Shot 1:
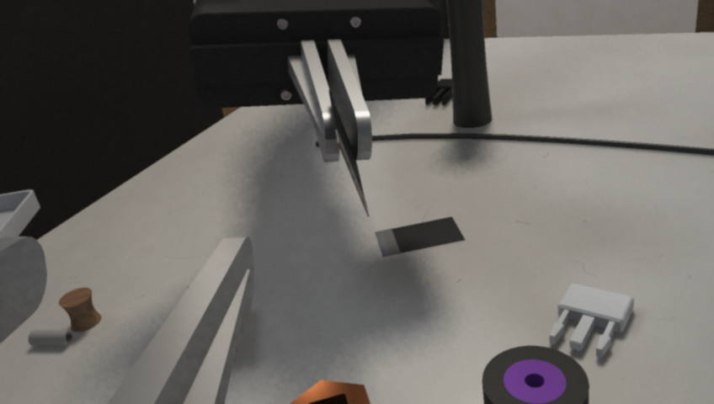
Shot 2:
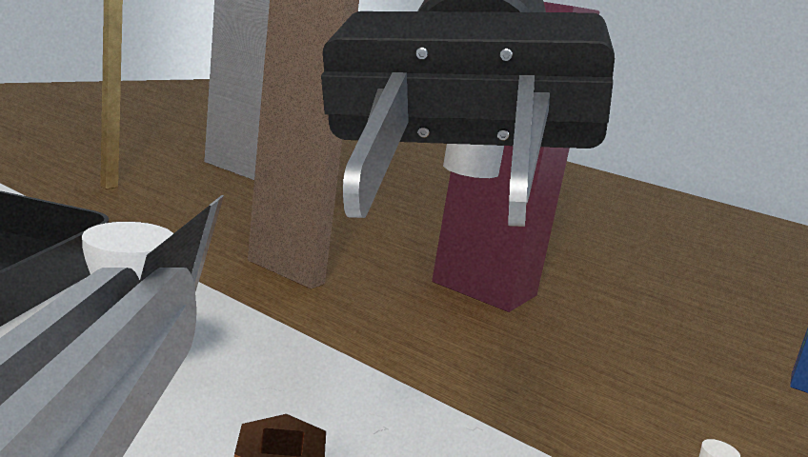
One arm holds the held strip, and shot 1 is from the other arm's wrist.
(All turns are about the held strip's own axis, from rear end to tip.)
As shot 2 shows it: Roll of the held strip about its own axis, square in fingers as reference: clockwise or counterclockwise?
clockwise
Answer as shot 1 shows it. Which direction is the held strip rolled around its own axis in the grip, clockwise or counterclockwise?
counterclockwise
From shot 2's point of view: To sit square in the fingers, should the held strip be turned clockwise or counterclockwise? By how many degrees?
20° counterclockwise
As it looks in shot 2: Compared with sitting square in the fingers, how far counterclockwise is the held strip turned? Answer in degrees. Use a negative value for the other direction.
-20
